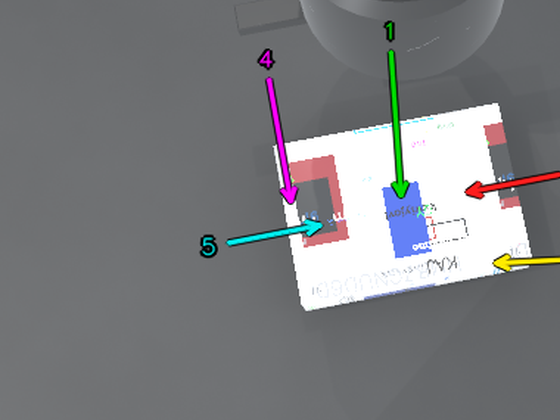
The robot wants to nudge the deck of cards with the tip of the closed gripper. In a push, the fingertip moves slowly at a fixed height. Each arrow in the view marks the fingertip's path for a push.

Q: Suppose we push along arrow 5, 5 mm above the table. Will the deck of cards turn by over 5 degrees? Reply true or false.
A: false
